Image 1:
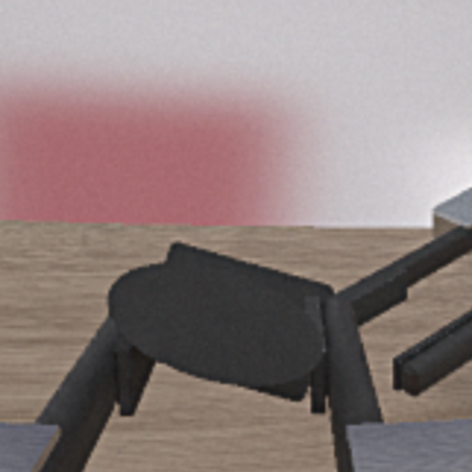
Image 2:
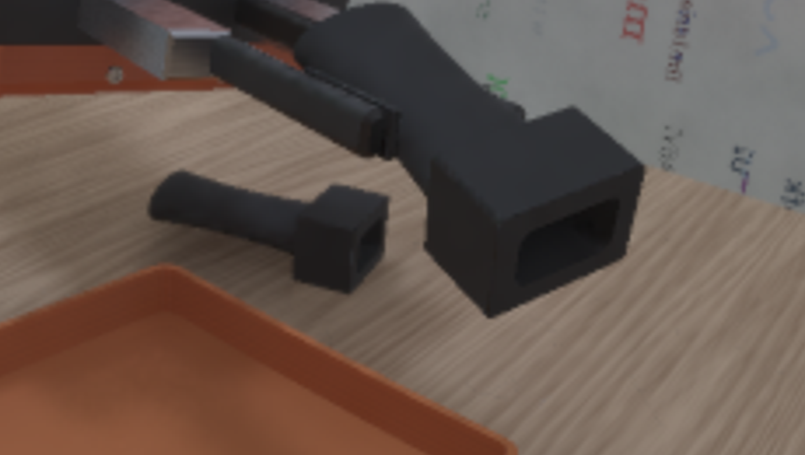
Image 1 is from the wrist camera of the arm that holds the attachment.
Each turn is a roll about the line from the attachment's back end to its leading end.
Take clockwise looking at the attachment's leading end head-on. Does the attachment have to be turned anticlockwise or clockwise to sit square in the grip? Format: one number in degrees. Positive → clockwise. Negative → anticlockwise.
17
